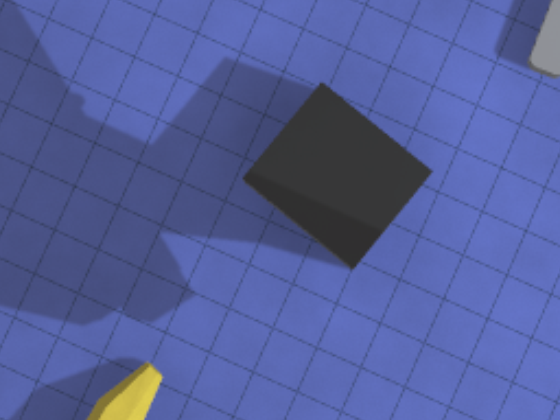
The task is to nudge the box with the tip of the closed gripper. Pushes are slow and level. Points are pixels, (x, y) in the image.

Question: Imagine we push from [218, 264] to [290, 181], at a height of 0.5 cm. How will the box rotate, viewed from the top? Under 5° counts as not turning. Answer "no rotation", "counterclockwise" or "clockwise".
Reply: clockwise
